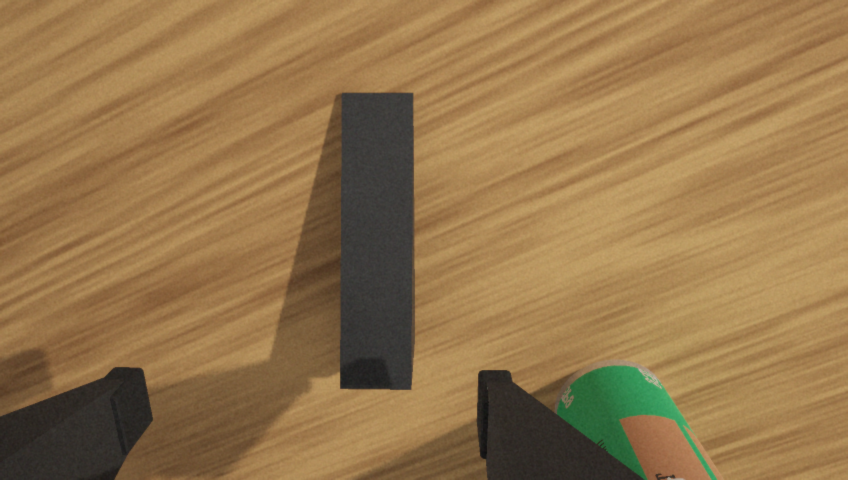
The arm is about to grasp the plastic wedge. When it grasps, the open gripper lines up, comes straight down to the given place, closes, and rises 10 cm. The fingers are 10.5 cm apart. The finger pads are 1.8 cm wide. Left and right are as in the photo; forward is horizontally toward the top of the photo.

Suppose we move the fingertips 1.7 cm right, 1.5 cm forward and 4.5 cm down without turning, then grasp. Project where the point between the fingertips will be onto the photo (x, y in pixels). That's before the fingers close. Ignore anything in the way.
(377, 293)

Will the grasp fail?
Yes
